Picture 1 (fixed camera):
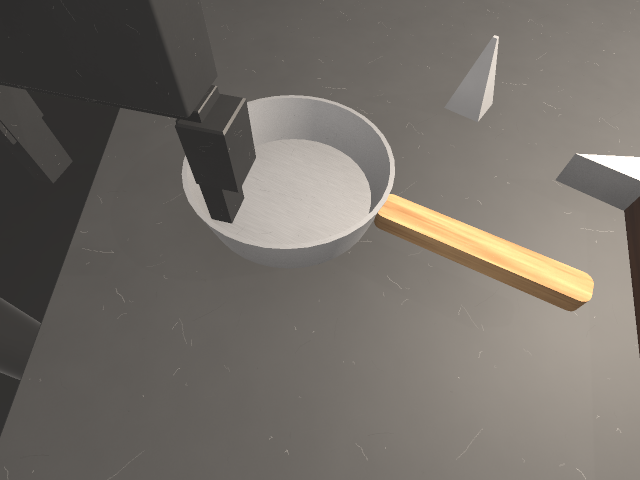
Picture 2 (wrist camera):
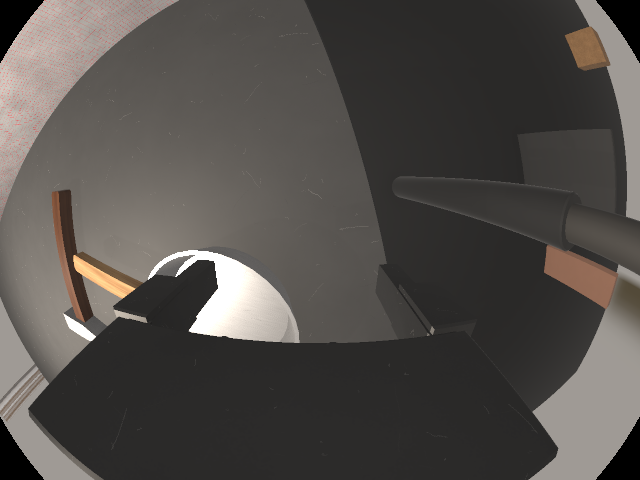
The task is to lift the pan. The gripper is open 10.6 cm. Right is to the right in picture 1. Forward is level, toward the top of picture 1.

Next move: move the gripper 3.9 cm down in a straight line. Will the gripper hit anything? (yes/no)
yes
